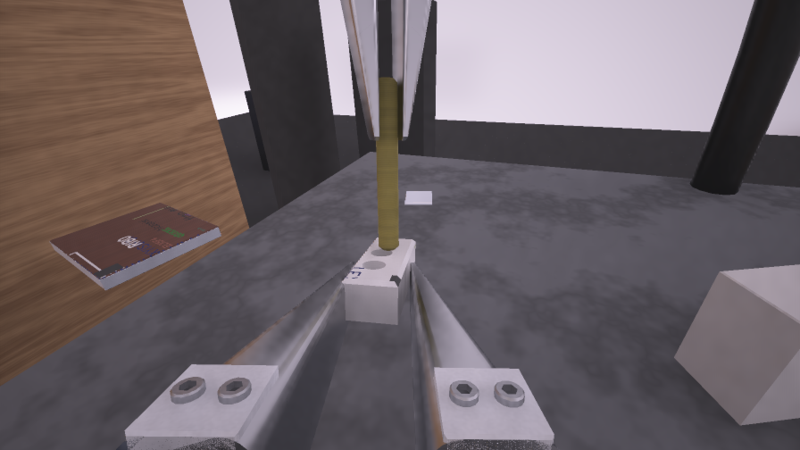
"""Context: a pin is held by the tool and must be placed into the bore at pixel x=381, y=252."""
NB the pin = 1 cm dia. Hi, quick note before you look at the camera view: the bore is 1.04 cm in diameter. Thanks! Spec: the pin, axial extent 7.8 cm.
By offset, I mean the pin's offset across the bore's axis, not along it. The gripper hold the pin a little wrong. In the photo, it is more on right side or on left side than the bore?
Right side
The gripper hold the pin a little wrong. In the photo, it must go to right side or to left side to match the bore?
Left side
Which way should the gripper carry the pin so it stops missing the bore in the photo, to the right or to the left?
It should carry it to the left.
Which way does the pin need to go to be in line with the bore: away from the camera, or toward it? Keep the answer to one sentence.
It needs to go toward the camera.
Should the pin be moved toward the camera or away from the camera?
toward the camera
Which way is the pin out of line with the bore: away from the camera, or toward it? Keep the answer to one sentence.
It is out of line away from the camera.
